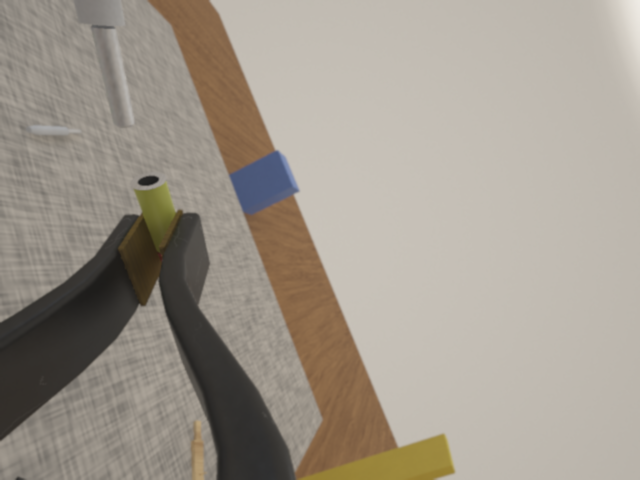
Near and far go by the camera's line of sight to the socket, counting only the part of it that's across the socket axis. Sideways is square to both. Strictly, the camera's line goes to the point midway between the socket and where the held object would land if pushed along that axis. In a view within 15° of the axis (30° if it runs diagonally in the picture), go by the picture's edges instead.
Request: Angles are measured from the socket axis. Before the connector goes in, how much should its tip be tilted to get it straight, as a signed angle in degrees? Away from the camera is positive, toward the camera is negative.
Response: +4°
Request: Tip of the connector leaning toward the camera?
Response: Yes
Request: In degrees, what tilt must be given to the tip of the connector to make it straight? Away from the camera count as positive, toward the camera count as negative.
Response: +4°
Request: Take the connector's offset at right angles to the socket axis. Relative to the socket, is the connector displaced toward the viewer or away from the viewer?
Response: Away from the viewer
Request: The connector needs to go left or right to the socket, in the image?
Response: Right
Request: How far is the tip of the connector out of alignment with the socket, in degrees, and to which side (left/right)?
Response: 7 degrees, left
